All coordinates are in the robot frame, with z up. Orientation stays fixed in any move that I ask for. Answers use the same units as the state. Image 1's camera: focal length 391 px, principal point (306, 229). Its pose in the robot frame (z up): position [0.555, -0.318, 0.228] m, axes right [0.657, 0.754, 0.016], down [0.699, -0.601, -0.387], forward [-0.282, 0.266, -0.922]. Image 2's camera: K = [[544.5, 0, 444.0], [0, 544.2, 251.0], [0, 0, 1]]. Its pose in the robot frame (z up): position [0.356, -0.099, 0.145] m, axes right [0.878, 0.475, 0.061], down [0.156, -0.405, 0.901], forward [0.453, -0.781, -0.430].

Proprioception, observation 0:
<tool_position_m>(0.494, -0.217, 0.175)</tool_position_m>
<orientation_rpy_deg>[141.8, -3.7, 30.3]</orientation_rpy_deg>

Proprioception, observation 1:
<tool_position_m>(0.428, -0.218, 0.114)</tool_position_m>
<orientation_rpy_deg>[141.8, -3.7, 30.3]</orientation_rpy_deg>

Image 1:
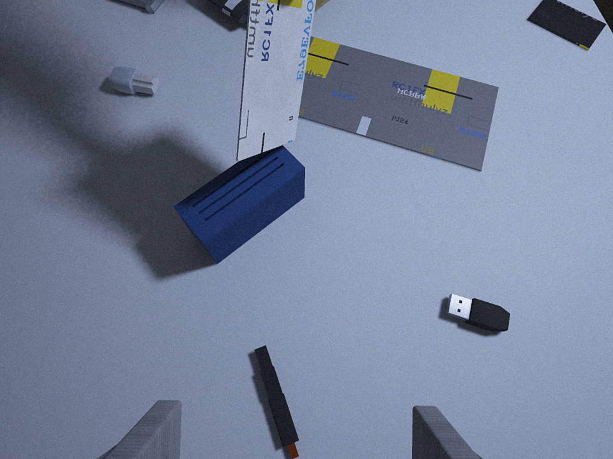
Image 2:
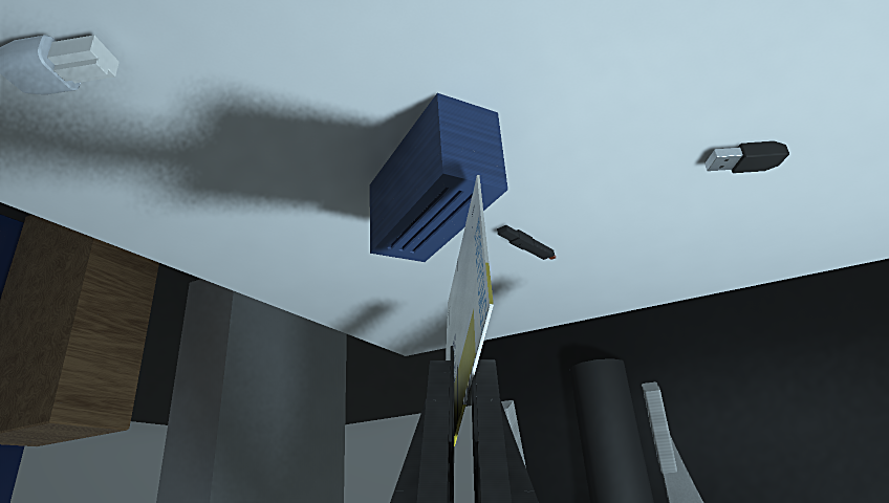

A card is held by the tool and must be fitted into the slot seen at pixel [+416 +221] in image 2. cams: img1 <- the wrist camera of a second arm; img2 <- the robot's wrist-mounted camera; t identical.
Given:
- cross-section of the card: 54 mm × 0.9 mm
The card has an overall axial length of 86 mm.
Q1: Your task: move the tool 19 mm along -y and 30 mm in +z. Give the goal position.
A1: (0.428, -0.237, 0.144)
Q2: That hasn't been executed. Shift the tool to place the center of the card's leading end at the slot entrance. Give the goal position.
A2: (0.419, -0.238, 0.096)
